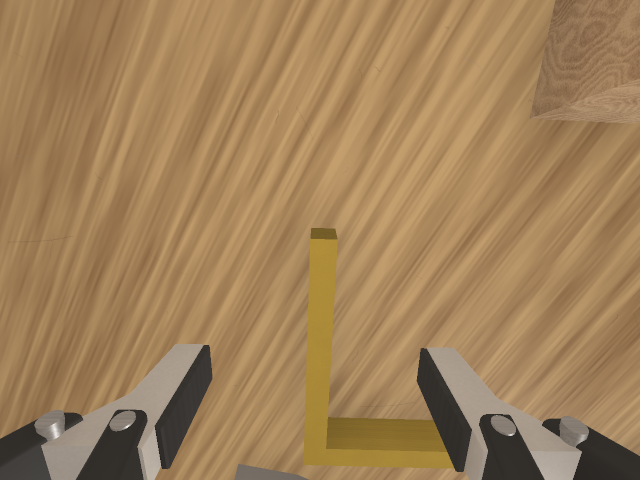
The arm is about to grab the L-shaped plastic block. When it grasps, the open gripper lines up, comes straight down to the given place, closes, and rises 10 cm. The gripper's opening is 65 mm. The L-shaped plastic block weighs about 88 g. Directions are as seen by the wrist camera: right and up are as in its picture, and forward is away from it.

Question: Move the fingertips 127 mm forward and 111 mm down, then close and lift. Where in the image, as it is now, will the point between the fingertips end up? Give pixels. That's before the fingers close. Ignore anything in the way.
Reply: (318, 441)

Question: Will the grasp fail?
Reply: Yes
